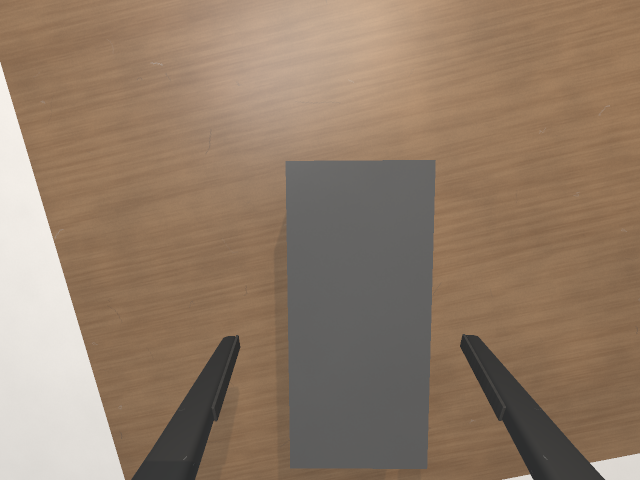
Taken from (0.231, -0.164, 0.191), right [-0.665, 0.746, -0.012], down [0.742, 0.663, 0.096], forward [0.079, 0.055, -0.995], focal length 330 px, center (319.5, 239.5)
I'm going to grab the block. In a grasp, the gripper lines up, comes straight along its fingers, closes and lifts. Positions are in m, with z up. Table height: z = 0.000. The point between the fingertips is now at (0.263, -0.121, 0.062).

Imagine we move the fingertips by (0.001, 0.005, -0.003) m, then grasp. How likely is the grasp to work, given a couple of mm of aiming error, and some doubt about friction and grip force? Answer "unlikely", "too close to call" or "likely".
too close to call

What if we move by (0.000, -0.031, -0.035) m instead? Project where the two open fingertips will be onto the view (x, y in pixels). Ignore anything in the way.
(211, 273) and (387, 272)

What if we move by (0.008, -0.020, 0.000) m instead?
(187, 323) and (409, 321)
